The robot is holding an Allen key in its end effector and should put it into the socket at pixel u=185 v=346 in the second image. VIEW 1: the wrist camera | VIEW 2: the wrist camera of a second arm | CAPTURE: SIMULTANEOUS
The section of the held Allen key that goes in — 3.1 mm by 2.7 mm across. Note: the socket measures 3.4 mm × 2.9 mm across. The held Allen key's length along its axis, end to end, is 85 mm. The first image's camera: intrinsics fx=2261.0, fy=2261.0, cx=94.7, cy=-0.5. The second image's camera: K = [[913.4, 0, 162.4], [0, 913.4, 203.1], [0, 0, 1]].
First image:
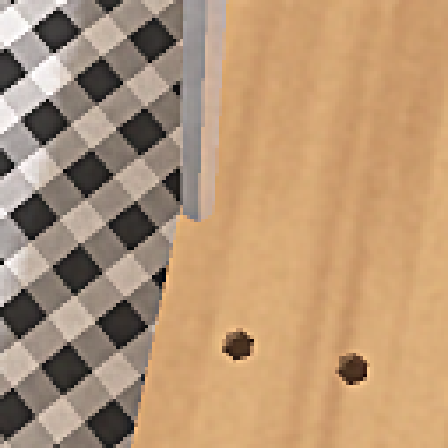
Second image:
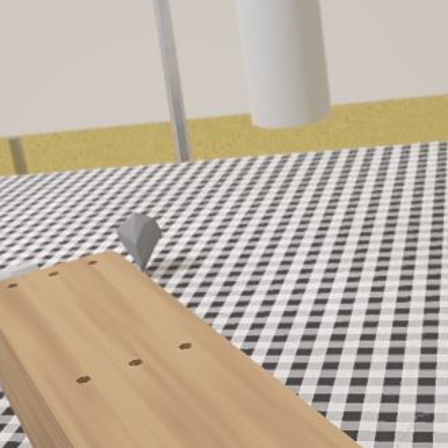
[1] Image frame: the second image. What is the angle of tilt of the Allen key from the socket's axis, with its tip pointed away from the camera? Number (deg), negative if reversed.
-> 0

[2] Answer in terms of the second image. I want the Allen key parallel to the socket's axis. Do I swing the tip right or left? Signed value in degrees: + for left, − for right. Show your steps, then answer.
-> Tip at (184, 161)
30 mm back along its center line: (162, 11)
If it were straight, that would be at (160, 12)
The difference has a component of 2.1 px right
At about 5.19 px/mm, that's 2.1 / 5.19 = 0.4 mm
Its tail end leans asin(0.4 / 30) = 1° that way, so its tip points left
Answer: -1

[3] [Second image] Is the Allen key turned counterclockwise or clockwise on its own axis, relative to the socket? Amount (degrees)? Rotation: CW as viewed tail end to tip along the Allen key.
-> Hard to tell from this view: somewhere between 3° counterclockwise and 31° counterclockwise. I'd look again from closer, or from another side.
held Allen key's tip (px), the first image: (197, 205)
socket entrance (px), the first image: (238, 345)
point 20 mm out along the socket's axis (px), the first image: (246, 300)
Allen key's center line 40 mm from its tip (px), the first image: (202, 48)
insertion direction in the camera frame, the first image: [0.02, 0.35, 0.94]
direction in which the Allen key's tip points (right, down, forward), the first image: [0.03, 0.35, 0.94]
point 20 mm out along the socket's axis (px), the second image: (170, 259)
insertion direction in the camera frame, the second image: [0.16, 0.95, 0.28]
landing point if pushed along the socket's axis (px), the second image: (213, 342)
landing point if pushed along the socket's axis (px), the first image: (188, 311)

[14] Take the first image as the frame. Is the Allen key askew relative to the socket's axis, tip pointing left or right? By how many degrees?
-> right, 1°
